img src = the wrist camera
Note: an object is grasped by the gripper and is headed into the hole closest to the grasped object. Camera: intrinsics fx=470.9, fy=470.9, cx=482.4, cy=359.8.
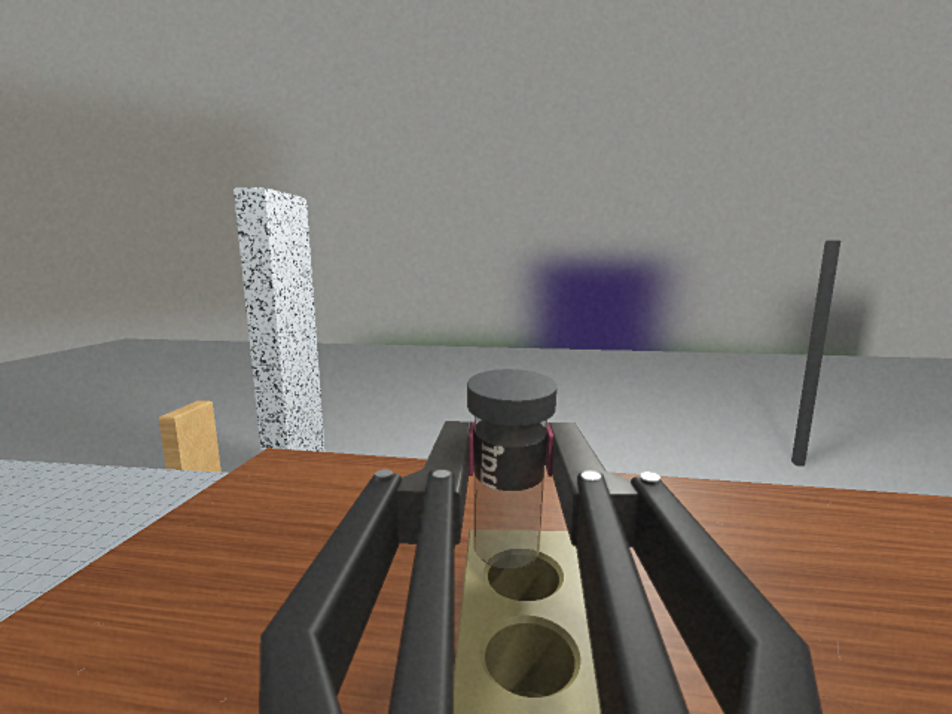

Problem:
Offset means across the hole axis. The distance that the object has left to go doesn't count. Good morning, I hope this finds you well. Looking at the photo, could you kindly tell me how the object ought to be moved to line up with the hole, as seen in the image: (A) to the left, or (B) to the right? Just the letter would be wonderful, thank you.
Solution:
B
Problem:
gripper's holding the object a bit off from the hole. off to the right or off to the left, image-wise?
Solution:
to the left
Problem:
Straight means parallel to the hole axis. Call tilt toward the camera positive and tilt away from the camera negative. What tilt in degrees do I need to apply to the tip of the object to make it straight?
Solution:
+5°
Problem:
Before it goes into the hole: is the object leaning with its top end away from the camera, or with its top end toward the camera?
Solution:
toward
